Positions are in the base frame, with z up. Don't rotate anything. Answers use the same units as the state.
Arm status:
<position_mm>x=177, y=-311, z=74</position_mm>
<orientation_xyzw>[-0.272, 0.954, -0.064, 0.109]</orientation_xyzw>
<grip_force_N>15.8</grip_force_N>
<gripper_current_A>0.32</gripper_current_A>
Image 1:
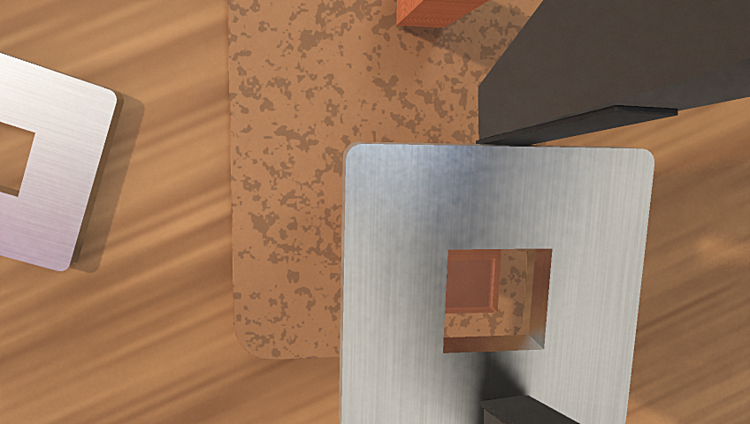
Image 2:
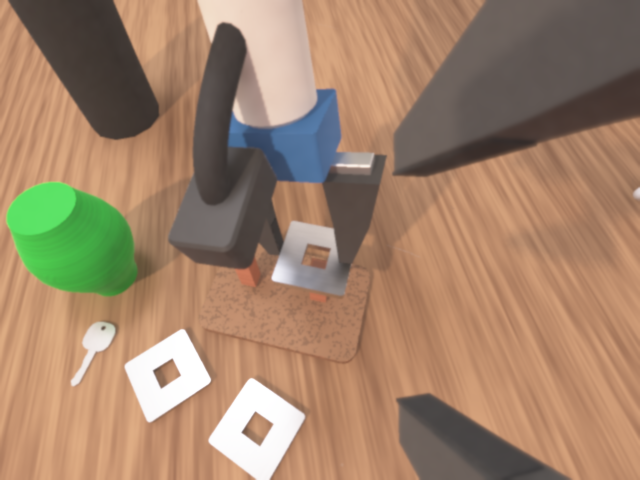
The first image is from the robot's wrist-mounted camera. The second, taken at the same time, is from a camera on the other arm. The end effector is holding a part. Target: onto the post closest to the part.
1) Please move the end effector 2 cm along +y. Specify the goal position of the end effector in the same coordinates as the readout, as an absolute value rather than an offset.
x=177, y=-291, z=74
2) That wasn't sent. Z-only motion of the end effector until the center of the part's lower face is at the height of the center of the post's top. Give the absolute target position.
x=177, y=-311, z=67
